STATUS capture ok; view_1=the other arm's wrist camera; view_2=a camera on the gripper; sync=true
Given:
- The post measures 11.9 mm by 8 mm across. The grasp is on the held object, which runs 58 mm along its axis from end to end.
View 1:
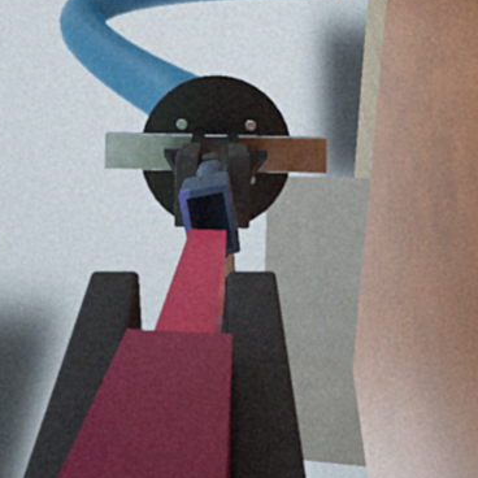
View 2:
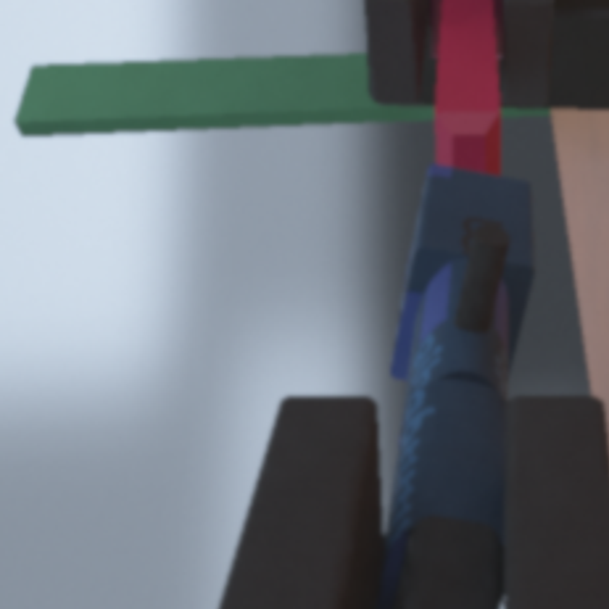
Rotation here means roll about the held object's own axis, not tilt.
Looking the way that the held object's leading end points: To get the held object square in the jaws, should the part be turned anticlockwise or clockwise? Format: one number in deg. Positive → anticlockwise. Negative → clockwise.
+12
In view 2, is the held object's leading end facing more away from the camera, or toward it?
away
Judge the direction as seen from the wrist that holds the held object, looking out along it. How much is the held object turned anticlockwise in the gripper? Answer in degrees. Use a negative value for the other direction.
-12
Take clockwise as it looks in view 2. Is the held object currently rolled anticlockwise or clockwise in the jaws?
clockwise
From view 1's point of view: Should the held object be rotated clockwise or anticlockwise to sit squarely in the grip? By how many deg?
clockwise, 12 degrees
